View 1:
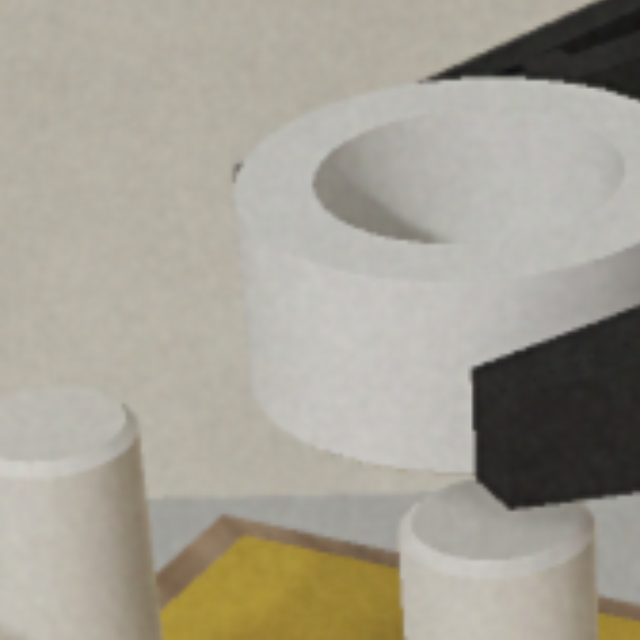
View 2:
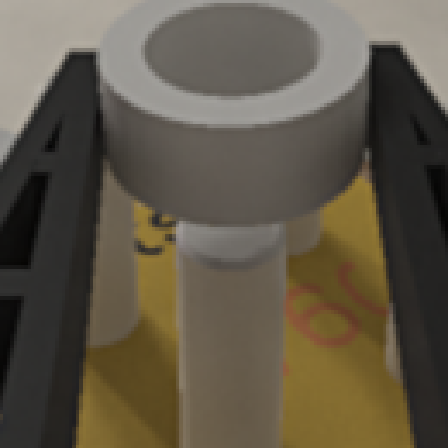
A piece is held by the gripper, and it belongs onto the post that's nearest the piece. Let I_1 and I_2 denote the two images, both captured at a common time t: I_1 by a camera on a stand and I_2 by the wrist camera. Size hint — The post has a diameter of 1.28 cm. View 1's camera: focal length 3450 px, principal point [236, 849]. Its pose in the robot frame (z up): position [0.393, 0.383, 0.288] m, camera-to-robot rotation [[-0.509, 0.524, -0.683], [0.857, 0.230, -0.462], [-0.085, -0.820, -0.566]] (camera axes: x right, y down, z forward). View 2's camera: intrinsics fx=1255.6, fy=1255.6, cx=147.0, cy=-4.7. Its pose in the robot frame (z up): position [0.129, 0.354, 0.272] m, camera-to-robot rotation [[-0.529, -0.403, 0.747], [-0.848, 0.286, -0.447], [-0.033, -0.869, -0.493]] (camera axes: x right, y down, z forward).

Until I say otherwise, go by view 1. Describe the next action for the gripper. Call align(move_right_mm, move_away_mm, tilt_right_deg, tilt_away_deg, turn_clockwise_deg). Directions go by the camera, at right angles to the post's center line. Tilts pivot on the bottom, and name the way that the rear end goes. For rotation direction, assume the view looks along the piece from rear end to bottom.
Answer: align(0.8, -0.1, -1, 1, 0)
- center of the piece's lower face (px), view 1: [475, 362]
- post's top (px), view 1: [495, 517]
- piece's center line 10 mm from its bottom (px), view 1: [470, 217]
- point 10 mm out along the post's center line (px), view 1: [489, 378]
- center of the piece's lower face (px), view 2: [235, 145]
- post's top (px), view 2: [231, 227]
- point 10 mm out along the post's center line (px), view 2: [231, 157]
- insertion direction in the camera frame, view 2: [0.03, 0.87, 0.49]
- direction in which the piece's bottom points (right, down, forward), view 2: [0.06, 0.87, 0.49]
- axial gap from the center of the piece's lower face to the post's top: 11 mm
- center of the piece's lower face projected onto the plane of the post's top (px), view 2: [234, 223]
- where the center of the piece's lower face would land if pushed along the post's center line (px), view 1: [483, 517]
